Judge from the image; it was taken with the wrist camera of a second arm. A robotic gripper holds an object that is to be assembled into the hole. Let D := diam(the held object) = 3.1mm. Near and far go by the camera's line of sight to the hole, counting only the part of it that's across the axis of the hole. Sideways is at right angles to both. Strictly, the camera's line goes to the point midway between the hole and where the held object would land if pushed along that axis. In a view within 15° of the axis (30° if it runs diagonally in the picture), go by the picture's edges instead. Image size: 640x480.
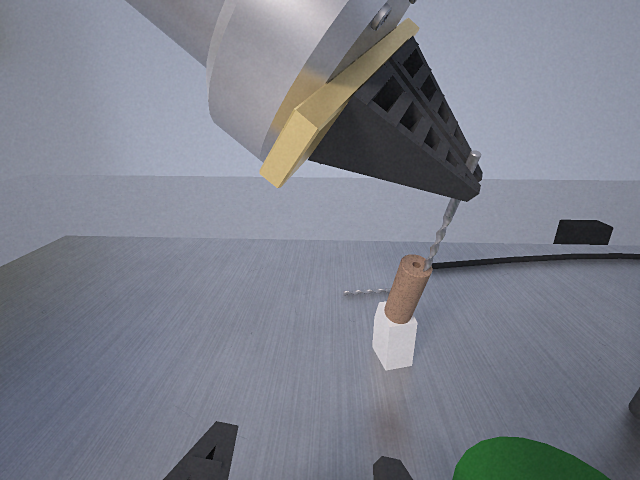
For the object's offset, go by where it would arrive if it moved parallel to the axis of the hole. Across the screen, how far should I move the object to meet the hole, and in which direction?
3.6 mm to the left

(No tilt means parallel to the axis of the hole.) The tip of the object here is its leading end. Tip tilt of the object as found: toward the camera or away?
As found, the tip is tilted 4° away from the camera.

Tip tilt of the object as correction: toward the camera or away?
As correction, the tip should be tilted 4° toward the camera.

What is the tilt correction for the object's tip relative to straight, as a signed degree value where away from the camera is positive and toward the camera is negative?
-4°

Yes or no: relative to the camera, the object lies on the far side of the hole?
No

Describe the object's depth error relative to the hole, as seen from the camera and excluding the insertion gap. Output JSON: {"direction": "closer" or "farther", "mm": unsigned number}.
{"direction": "closer", "mm": 0.9}

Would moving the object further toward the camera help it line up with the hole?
No
